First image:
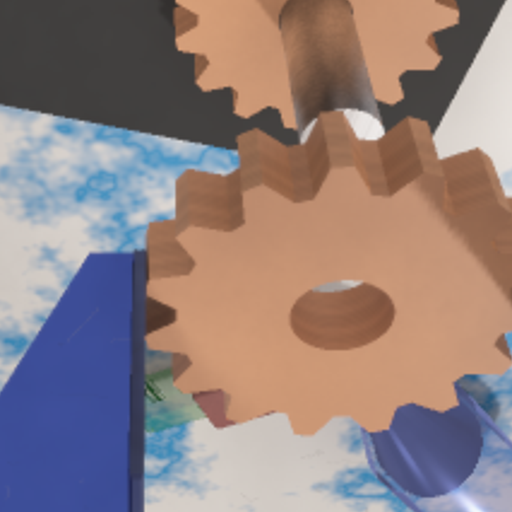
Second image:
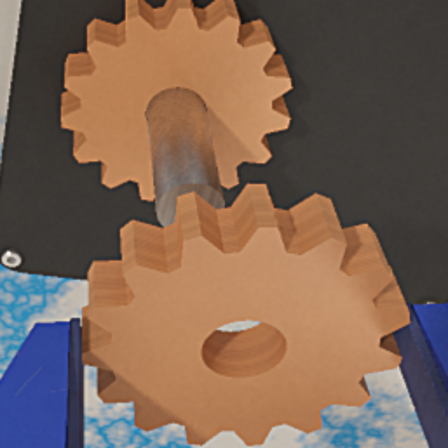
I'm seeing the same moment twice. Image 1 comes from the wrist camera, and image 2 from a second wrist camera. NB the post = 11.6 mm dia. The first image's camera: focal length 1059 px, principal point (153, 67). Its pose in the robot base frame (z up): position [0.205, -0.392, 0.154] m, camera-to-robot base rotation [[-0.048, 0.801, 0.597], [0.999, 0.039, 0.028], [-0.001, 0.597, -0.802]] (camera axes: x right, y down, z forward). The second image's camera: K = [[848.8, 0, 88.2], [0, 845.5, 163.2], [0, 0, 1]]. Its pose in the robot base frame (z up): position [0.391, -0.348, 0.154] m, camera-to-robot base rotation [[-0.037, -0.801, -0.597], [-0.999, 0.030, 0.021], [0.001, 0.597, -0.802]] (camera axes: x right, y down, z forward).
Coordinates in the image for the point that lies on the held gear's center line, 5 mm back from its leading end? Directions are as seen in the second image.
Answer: (239, 329)
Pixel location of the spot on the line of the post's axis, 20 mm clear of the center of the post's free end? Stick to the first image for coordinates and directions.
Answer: (365, 250)
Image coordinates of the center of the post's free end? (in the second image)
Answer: (190, 209)
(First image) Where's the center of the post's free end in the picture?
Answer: (342, 142)
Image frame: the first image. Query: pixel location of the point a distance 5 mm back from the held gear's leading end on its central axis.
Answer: (337, 290)
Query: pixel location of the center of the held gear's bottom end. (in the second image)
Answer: (234, 303)
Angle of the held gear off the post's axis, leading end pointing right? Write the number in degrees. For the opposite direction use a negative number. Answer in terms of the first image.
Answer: 0
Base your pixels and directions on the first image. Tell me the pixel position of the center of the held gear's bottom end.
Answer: (331, 258)
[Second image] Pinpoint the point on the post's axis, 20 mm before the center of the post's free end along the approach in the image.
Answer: (203, 295)
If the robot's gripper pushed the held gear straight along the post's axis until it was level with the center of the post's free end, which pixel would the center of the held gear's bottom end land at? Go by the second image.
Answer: (217, 210)
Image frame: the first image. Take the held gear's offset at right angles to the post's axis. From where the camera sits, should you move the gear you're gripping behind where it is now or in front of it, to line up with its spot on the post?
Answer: Behind
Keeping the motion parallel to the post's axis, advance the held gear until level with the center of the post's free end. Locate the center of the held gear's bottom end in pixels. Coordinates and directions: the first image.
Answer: (310, 139)
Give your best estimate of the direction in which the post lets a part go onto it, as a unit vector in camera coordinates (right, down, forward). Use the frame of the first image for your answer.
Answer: [0.00, -0.60, 0.80]
